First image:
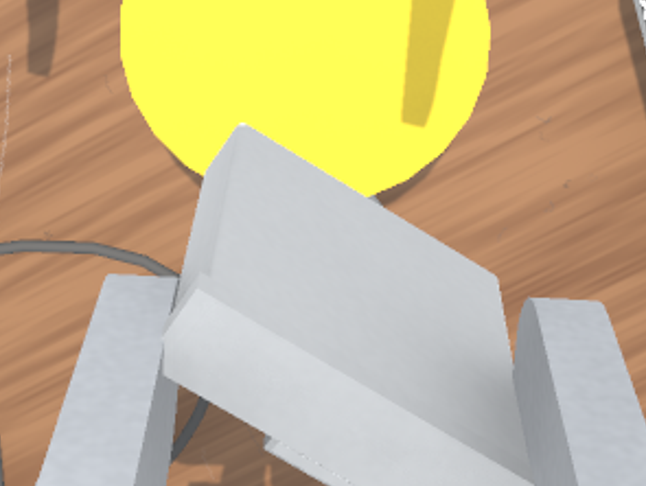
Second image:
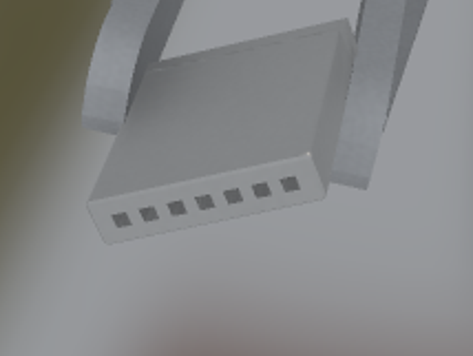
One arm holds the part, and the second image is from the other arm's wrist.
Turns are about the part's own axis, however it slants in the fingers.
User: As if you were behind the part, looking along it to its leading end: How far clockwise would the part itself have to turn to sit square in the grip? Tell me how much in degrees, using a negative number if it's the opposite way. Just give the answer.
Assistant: -29.6

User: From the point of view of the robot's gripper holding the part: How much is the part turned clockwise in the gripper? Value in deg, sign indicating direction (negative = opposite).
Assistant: 29.6

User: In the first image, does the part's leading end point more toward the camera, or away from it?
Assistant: Away

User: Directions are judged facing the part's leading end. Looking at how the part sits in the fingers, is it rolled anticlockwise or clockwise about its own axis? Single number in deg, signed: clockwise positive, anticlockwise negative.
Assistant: -29.6

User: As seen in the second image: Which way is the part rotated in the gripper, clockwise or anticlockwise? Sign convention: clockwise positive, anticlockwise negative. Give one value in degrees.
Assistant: -29.6
